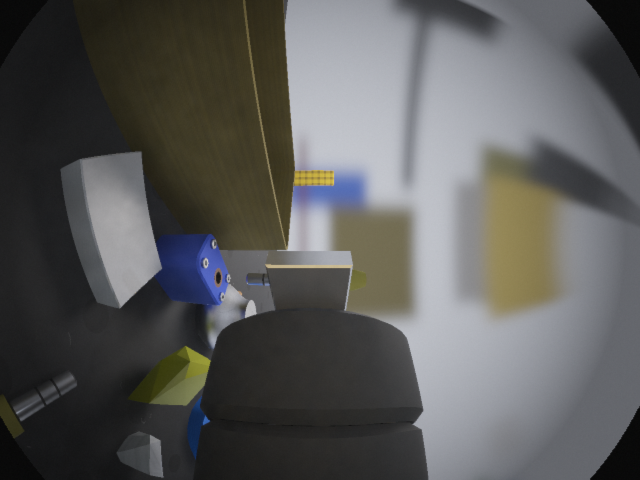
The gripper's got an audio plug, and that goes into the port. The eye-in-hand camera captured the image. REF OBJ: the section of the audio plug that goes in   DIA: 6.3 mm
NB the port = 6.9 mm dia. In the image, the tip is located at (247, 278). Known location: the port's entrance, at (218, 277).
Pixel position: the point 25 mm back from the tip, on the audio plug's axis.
(293, 279)
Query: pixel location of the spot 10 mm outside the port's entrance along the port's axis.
(234, 278)
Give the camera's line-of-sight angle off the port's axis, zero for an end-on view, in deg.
65
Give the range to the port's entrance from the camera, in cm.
12.8 cm
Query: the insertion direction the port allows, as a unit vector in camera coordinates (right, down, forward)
[-1.00, 0.00, 0.00]
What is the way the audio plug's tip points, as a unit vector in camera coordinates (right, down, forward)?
[-1.00, 0.00, 0.00]
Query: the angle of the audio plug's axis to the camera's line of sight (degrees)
72
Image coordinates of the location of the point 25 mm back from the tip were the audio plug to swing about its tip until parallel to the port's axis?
(293, 279)
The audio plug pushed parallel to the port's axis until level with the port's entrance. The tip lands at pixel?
(218, 277)
